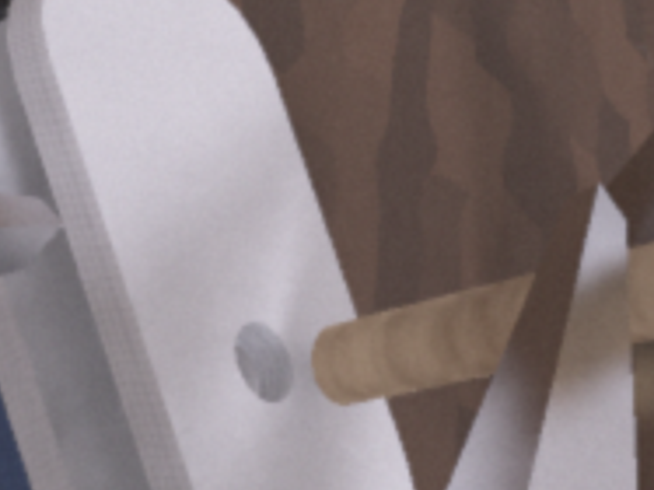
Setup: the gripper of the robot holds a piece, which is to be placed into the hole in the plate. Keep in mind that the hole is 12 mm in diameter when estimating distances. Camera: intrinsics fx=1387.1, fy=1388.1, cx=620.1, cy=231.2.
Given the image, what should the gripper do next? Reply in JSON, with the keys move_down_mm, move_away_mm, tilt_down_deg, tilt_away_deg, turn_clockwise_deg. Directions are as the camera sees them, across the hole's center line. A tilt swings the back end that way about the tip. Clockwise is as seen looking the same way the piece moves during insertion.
{"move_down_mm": -4.3, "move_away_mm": -6.2, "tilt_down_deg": -6, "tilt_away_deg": 8, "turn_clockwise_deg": 0}
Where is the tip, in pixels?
x=340, y=365
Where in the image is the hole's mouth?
x=264, y=362
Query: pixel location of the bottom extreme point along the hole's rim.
x=280, y=401
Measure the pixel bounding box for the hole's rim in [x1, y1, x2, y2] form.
[235, 321, 292, 403]
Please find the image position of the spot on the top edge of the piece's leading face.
x=328, y=325
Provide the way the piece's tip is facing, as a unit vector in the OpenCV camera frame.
[-0.84, 0.22, 0.49]
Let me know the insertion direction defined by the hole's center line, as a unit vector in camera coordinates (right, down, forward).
[-0.87, 0.34, 0.36]
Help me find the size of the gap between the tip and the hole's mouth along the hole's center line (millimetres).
7
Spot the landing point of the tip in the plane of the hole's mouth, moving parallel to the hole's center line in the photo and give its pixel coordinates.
x=300, y=380
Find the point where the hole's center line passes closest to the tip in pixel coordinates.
x=305, y=345
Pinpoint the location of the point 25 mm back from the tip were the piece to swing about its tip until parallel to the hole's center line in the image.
x=486, y=308
